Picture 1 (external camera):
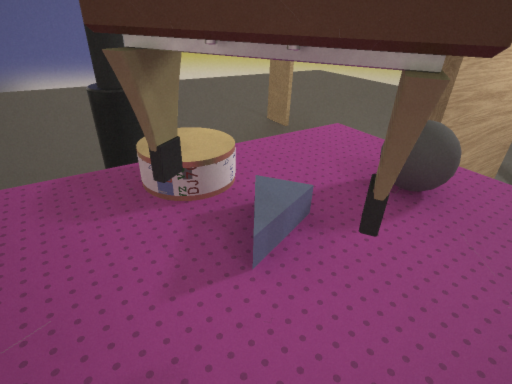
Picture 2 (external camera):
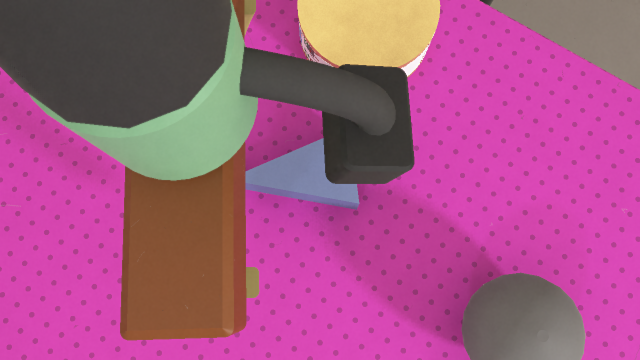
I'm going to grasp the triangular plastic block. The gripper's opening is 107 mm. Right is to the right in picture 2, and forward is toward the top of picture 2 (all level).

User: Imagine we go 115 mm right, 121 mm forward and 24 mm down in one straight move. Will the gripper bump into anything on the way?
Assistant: Yes
